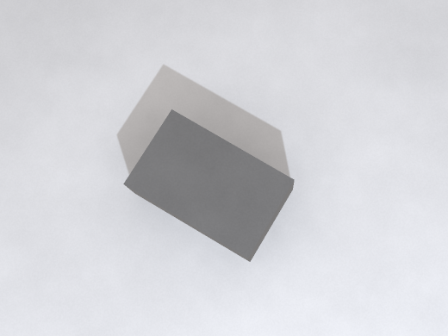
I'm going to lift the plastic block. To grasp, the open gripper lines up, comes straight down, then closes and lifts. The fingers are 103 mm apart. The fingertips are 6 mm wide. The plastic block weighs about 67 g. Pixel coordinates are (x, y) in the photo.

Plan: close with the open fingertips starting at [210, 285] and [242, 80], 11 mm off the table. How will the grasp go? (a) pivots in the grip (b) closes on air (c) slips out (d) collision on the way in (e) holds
e
